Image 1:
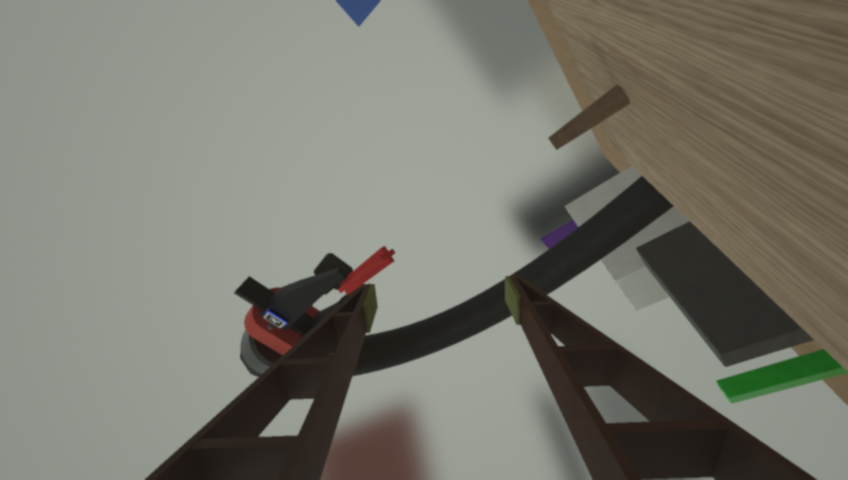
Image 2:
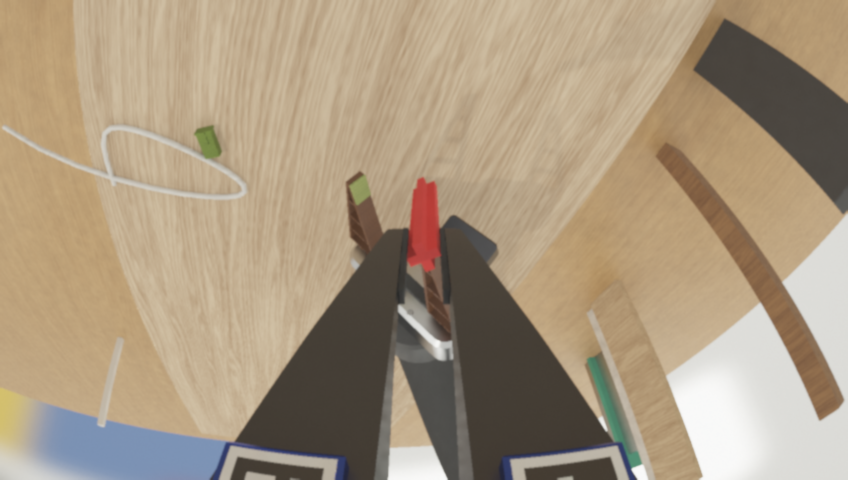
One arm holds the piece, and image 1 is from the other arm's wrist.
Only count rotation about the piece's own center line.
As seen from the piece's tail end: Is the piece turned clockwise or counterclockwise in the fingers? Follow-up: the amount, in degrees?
24° counterclockwise
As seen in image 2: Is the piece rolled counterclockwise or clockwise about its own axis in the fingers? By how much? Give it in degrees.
24° counterclockwise
